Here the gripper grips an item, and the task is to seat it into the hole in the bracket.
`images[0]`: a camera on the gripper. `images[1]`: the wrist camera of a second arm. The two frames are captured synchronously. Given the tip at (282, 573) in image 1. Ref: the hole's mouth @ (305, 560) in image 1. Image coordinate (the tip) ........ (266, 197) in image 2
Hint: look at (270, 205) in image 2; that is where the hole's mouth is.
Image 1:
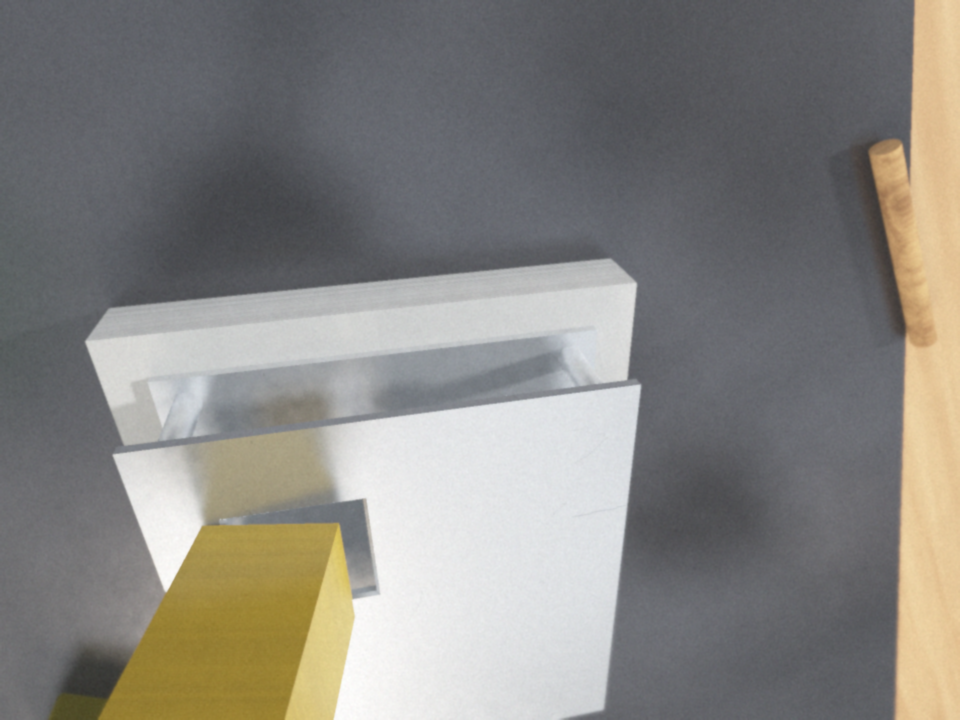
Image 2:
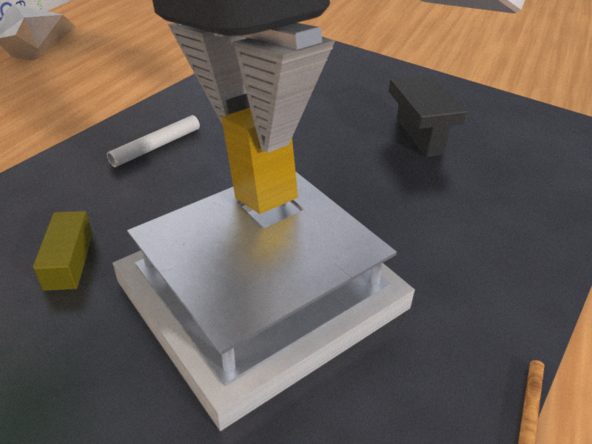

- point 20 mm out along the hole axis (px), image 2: (270, 172)

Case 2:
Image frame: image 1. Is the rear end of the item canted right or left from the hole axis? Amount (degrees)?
11 deg left
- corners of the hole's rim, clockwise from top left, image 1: (223, 522), (363, 501), (377, 593), (251, 615)
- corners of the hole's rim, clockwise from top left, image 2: (238, 202), (275, 186), (302, 209), (264, 227)
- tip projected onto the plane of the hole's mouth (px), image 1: (283, 562)

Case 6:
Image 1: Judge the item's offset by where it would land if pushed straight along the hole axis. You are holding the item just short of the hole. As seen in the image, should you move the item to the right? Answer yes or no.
Yes

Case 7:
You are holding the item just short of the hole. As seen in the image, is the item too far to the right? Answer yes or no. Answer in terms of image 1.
No
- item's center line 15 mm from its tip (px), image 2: (262, 170)
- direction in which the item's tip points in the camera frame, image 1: [0.00, -0.49, 0.87]
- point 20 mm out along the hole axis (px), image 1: (300, 659)
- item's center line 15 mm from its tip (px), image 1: (255, 649)
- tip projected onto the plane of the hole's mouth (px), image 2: (266, 201)

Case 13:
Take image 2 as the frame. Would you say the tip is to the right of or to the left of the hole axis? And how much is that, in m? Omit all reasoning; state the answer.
0.002 m left

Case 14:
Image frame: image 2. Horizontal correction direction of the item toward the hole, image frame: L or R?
R
